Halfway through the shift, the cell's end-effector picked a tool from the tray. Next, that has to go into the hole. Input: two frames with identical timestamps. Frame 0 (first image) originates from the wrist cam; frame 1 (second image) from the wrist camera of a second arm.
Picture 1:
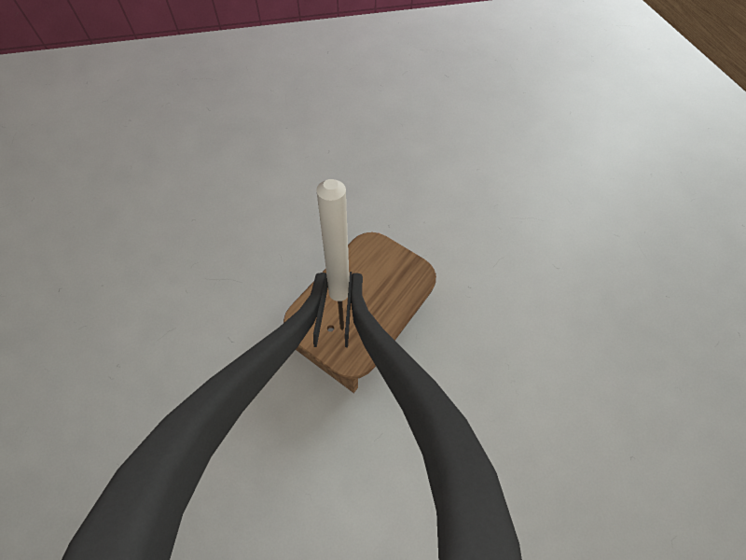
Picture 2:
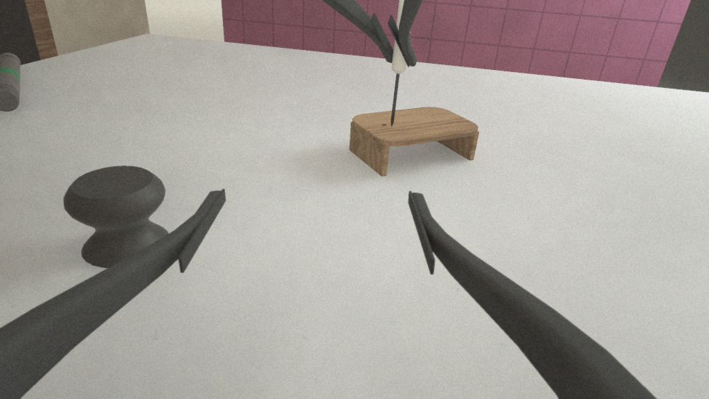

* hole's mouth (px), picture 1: x=330, y=328
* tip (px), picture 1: x=342, y=330
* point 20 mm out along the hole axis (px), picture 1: x=327, y=307
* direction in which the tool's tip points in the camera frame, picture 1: [-0.03, 0.54, 0.84]
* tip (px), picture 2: x=391, y=126
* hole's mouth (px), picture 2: x=383, y=124
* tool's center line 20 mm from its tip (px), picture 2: x=395, y=91
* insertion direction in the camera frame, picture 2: [-0.06, 0.87, 0.48]
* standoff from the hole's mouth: 0.2 mm
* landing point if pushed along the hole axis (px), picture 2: x=391, y=127
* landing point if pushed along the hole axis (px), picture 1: x=342, y=330

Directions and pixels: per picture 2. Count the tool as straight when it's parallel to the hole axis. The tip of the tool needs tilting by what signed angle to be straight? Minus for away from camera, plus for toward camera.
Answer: -2°

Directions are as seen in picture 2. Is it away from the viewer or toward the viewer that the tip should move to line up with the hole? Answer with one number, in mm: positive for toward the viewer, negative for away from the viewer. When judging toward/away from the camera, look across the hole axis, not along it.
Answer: -2.7

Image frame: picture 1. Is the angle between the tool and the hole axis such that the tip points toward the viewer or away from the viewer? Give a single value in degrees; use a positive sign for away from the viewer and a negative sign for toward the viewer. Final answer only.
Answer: -2

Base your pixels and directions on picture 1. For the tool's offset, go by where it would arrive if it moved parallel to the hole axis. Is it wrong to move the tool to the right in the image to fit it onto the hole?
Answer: Yes

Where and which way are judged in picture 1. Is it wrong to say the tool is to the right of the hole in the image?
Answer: No

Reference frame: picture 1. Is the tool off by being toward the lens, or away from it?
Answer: Toward the lens, 1.7 mm.

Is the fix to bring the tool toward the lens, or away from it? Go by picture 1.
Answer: Away from the lens, 1.7 mm.
